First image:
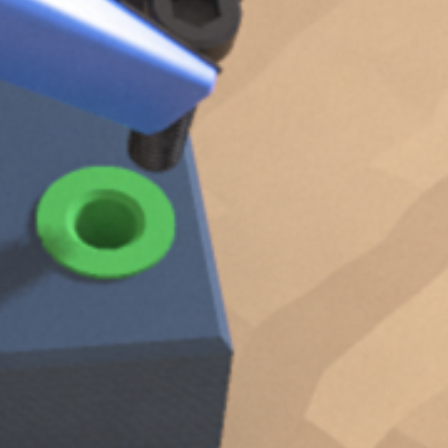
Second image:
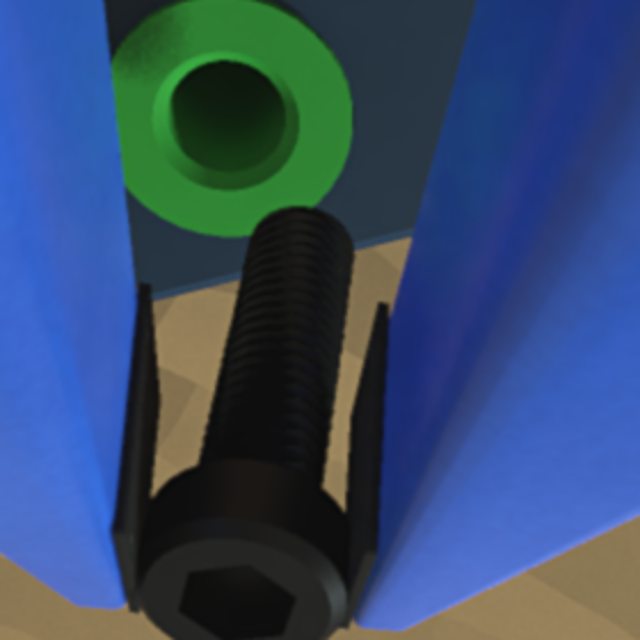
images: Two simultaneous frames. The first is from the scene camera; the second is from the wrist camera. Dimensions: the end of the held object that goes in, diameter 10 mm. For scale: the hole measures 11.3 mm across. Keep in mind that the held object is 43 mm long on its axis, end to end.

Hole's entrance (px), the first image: (105,220)
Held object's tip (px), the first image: (154,150)
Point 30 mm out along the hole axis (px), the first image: (114,108)
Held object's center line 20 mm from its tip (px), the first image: (172,84)
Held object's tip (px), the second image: (302,248)
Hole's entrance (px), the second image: (226,123)
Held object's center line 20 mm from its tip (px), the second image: (275,394)
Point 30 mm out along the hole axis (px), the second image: (202,289)
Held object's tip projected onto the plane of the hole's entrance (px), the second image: (304,188)
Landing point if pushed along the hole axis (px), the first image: (149,192)
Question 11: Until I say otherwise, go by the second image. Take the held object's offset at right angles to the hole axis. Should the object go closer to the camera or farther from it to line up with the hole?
Closer
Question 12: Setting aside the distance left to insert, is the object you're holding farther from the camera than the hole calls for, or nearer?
Farther
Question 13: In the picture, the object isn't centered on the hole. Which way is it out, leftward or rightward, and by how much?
Rightward, 8 mm
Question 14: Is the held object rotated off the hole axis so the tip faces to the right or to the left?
Right
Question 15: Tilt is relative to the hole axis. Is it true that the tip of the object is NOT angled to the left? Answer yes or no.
yes
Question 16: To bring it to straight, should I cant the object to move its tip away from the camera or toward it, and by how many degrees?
Tip away from the camera, 7°
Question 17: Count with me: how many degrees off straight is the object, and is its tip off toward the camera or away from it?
7 degrees, toward the camera.
